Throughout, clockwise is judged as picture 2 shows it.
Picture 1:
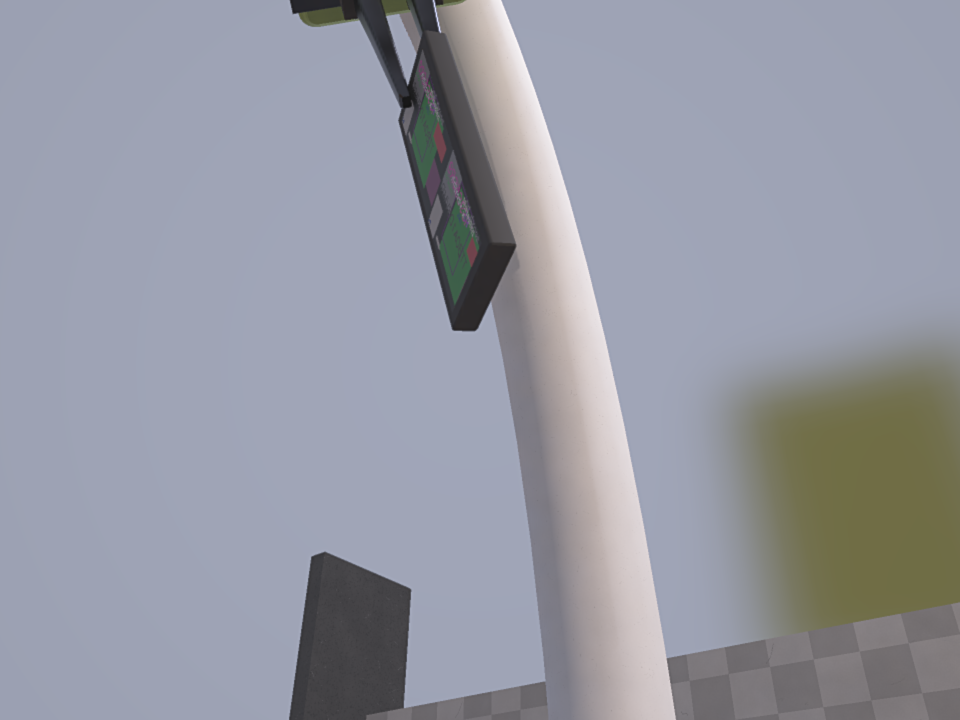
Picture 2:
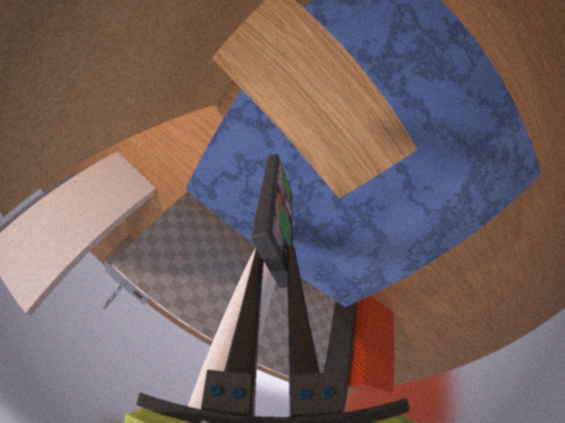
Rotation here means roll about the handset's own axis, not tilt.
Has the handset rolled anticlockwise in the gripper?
yes
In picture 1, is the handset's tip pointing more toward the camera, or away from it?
toward
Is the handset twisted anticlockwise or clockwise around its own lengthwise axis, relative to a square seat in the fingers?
anticlockwise
